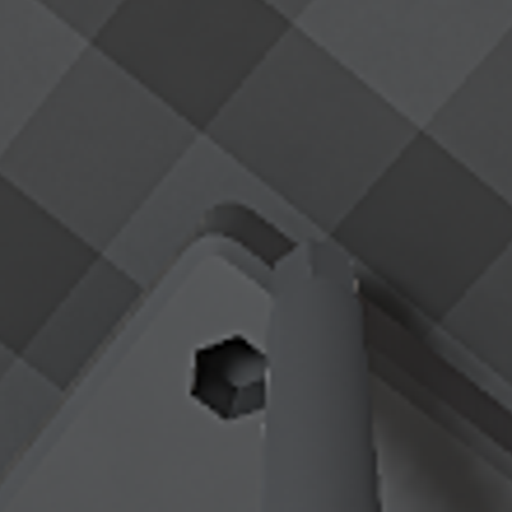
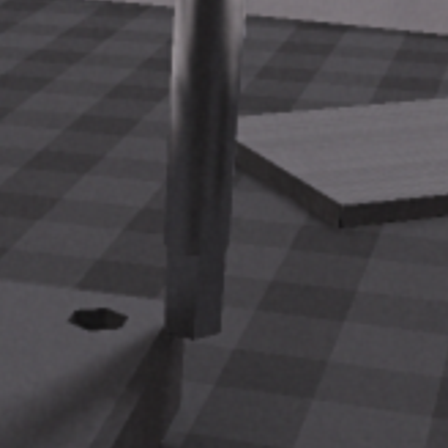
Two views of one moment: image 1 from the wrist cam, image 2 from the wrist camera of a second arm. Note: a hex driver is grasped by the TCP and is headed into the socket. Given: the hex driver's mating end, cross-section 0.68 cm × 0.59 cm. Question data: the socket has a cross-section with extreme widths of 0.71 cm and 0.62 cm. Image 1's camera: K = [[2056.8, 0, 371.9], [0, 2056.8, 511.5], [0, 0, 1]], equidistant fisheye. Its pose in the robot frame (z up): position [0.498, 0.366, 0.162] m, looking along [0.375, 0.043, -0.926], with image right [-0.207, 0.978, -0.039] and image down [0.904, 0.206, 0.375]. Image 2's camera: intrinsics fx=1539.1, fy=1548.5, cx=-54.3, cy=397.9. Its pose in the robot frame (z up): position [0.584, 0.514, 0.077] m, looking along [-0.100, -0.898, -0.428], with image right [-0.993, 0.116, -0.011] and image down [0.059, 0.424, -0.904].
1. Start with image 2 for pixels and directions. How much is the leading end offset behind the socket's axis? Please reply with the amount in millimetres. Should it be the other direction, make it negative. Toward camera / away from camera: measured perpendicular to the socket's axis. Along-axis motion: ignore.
-2
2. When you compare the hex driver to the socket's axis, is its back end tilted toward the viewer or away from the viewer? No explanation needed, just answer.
toward
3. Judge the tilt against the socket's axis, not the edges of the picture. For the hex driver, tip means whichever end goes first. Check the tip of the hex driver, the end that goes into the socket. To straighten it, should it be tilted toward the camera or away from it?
Toward the camera
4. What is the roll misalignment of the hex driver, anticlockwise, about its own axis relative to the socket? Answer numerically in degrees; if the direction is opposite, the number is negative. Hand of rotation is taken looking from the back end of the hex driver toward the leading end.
15
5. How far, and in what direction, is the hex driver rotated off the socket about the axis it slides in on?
15 degrees counterclockwise
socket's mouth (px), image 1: (232, 378)
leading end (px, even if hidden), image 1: (315, 279)
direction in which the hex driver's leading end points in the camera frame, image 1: [-0.03, -0.41, 0.91]
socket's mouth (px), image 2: (97, 319)
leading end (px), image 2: (191, 327)
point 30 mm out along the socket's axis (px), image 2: (107, 44)
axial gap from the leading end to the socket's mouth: 0 mm
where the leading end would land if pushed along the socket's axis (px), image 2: (191, 331)
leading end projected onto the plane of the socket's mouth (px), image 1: (315, 277)
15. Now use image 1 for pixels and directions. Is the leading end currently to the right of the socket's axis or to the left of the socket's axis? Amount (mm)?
4 mm right
